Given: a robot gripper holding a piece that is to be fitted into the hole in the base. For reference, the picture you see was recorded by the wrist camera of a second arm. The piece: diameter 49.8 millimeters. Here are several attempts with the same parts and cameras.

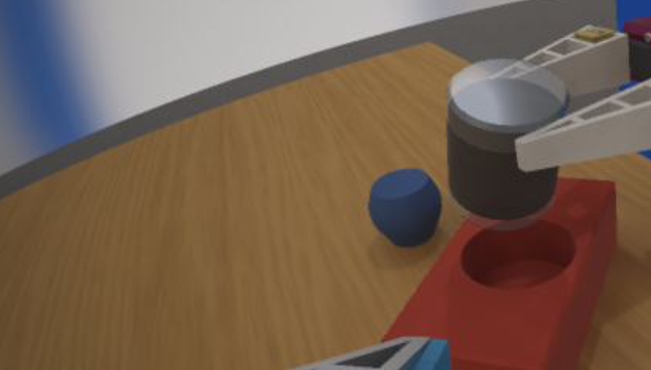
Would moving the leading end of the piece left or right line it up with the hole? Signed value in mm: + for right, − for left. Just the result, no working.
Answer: +3.4

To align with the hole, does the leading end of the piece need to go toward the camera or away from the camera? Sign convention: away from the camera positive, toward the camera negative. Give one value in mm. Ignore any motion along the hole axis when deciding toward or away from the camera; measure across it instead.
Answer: -10.0

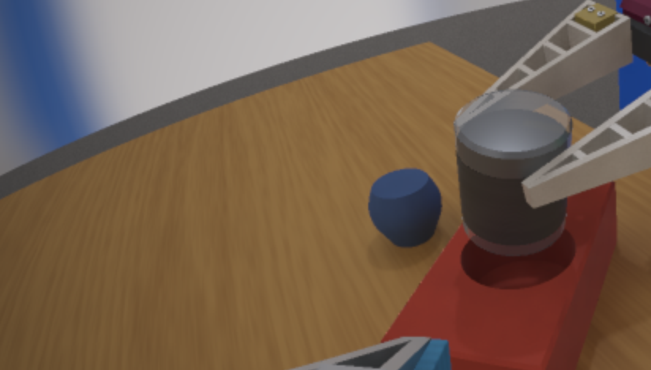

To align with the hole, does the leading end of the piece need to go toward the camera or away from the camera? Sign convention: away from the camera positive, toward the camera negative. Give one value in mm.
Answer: -9.4

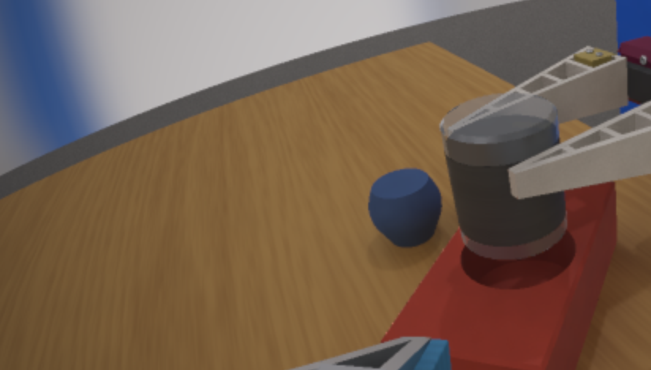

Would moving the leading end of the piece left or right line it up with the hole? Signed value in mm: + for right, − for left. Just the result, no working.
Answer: 0.0

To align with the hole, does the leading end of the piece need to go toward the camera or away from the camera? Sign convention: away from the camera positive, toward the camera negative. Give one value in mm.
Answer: 0.0
